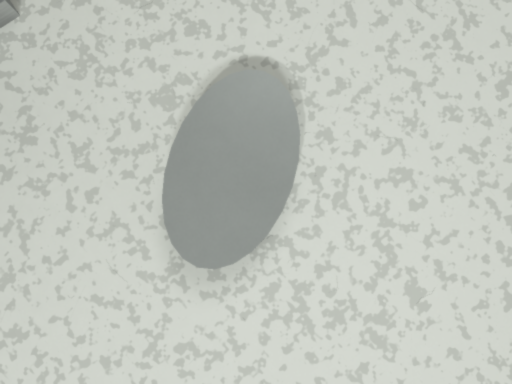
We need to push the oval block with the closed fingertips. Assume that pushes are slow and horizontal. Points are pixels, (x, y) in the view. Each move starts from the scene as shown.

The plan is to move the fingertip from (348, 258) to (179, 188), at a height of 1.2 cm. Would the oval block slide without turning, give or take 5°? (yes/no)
no

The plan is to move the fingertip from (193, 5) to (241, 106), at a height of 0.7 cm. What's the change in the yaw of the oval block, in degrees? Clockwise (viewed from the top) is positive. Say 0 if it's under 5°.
11

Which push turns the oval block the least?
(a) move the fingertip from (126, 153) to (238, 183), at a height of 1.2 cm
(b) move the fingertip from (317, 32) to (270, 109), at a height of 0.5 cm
(b)

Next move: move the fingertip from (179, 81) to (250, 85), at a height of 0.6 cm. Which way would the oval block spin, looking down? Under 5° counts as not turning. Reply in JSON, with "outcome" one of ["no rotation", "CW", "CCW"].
{"outcome": "CW"}

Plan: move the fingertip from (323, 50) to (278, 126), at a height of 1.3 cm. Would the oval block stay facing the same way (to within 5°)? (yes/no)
yes

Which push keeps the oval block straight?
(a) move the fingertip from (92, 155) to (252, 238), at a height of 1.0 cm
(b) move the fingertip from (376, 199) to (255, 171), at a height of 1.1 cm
(b)
